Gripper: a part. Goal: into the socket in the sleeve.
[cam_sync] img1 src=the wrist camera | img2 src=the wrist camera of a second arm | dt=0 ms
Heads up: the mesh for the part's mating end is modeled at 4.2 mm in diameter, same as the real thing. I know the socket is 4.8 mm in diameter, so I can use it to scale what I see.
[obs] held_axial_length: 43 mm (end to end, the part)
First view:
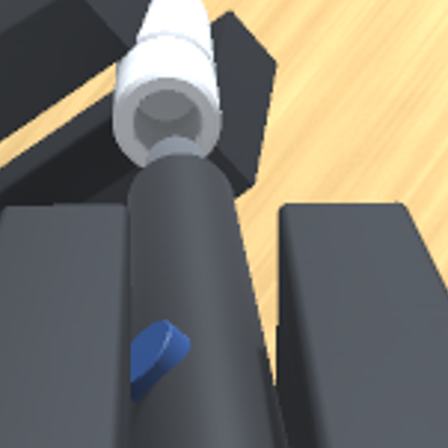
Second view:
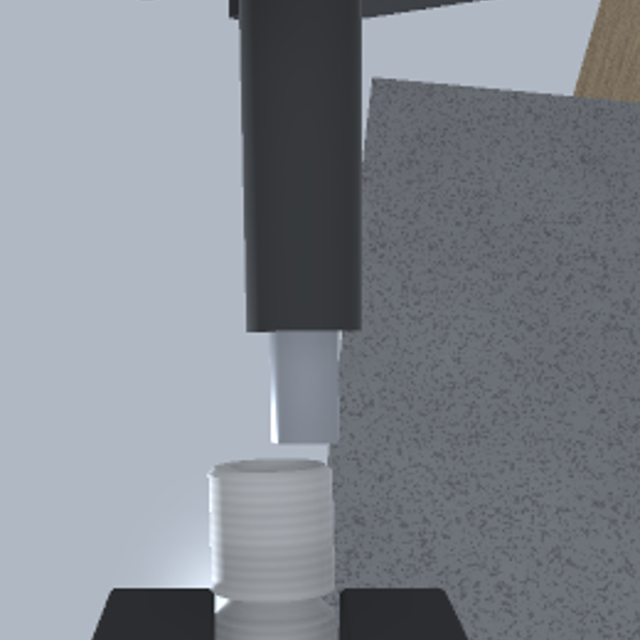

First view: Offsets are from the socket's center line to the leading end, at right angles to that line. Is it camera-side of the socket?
No.

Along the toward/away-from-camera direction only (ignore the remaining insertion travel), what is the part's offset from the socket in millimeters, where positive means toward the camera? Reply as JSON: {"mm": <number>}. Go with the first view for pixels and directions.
{"mm": -2.4}

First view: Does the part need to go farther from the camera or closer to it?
Closer to the camera, by 2.4 mm.

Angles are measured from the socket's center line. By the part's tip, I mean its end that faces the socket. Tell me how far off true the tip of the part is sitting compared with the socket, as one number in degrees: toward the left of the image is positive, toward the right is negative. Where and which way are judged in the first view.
2°
